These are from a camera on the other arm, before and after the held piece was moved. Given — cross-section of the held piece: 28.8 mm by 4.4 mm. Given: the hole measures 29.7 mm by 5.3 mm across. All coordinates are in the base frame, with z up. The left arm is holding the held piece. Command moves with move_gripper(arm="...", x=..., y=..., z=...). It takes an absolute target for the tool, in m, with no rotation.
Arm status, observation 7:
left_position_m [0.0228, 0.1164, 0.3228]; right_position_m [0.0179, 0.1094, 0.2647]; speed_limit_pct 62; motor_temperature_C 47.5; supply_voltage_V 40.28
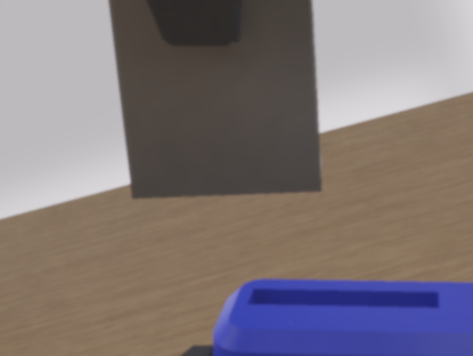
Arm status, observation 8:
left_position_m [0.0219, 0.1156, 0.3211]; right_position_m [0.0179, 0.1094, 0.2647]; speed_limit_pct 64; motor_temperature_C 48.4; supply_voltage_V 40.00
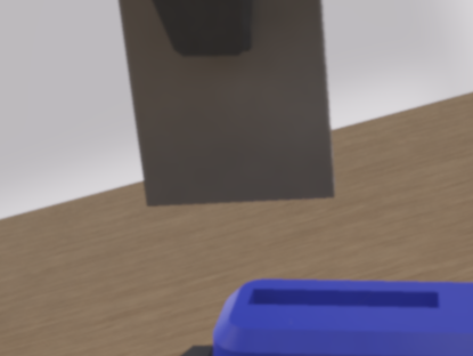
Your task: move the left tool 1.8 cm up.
move_gripper(arm="left", x=0.0219, y=0.1156, z=0.3391)
